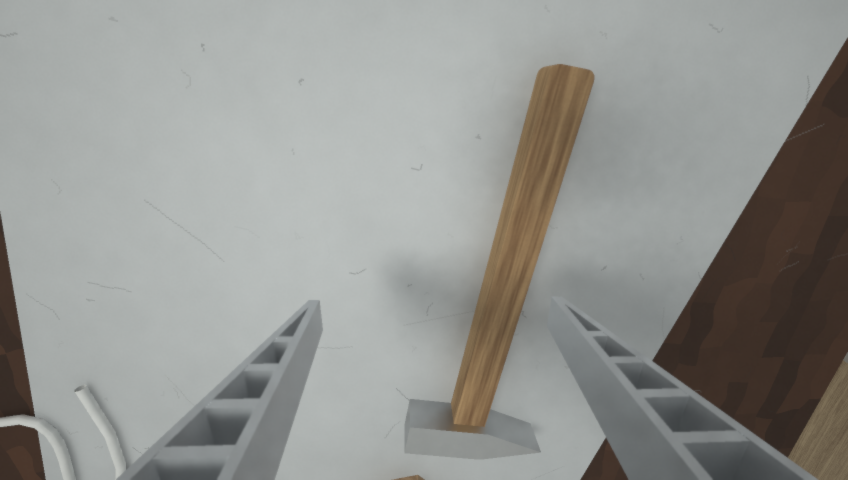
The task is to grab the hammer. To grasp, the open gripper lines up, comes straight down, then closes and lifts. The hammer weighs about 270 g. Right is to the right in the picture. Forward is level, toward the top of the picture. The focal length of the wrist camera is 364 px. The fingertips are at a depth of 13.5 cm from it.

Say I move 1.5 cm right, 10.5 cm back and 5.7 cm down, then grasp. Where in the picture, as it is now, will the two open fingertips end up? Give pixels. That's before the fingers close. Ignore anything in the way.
(384, 406) and (519, 403)

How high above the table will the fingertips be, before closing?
0.5 cm

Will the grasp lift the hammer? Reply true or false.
true
